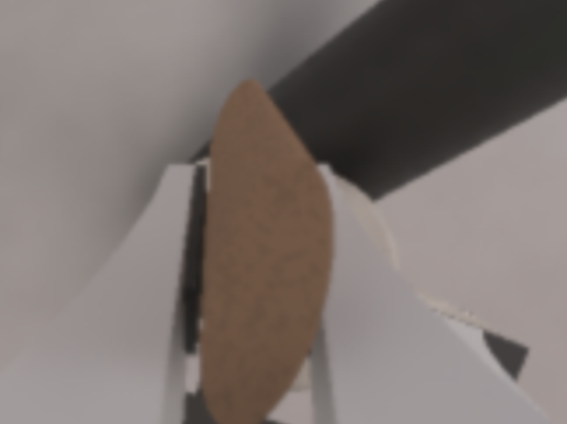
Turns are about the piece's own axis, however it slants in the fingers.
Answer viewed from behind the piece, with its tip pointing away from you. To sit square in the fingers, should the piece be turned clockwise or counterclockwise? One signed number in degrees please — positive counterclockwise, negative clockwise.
14
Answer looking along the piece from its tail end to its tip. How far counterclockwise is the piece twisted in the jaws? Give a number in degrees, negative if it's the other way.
-14
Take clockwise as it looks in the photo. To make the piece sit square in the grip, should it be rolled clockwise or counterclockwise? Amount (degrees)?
14 degrees counterclockwise
